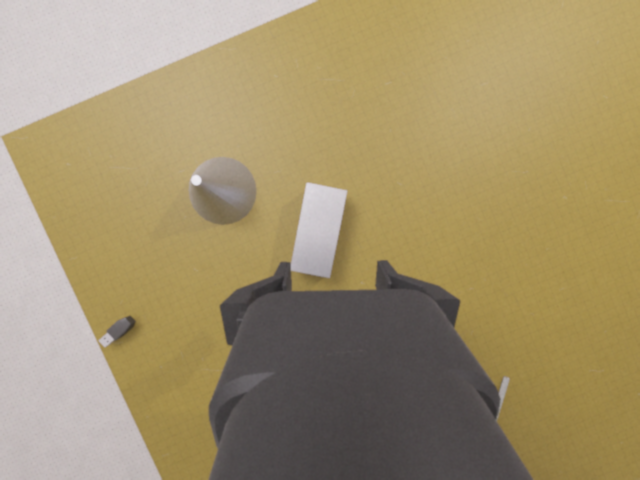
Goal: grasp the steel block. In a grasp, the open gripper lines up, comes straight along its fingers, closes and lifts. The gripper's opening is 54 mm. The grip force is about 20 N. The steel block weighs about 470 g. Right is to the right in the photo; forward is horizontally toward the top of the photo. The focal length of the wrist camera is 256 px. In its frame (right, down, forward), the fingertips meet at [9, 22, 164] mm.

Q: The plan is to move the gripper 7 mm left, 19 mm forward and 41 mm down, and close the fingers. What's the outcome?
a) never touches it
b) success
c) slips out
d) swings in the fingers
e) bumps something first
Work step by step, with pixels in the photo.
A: Open fingertips: [288, 242] and [356, 241]
Their height above the table: 31 mm
Way in: clear.
Between the pads: nothing. They close 3 mm short of it.
Answer: a

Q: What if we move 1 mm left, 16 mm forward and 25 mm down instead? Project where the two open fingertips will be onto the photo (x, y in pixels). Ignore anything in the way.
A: [293, 247] and [366, 245]

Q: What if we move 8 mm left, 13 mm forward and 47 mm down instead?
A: [287, 248] and [353, 247]

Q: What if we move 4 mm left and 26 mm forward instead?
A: [284, 234] and [369, 232]

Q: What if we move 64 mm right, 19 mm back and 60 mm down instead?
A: [371, 283] and [432, 282]
